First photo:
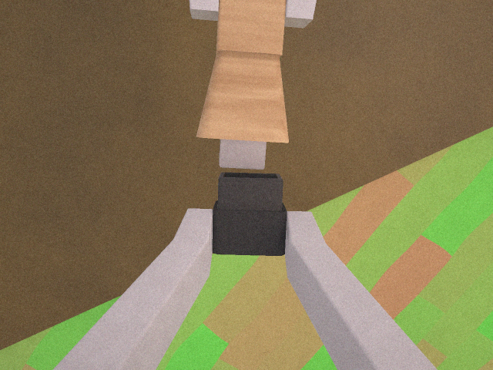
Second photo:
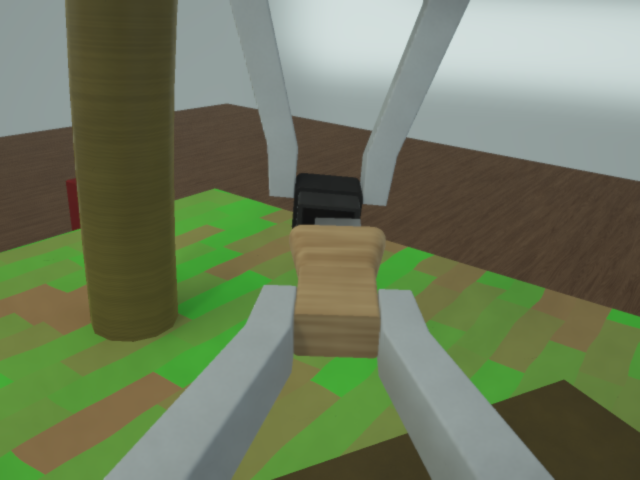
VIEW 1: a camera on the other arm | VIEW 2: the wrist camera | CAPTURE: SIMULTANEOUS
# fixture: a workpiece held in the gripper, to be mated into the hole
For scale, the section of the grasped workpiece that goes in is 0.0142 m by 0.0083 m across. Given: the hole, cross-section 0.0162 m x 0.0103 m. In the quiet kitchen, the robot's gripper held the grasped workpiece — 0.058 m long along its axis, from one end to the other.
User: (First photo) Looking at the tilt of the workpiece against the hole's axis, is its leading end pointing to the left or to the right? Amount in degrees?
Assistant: 2° left
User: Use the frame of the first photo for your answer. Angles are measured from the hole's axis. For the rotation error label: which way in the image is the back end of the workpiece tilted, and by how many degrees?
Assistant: Right, 2°
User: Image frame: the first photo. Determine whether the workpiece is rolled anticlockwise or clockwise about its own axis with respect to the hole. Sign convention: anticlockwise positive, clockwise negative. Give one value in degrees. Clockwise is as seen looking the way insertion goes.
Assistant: 4
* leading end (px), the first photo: [241, 167]
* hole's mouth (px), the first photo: [250, 175]
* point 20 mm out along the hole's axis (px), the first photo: [252, 112]
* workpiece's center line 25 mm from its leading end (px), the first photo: [246, 87]
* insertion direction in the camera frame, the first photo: [-0.03, 0.99, 0.15]
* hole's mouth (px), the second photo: [327, 225]
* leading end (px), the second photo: [337, 229]
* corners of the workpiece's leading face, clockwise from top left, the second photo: [316, 217], [359, 218], [357, 241], [316, 239]
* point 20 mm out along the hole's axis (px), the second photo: [328, 254]
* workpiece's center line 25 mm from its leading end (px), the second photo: [337, 267]
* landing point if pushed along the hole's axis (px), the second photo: [337, 226]
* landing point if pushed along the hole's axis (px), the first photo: [240, 175]
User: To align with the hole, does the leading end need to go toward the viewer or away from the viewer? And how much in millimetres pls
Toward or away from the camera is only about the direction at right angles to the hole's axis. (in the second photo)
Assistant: 0 mm
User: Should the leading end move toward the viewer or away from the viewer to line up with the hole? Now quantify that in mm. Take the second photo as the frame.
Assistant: 0 mm
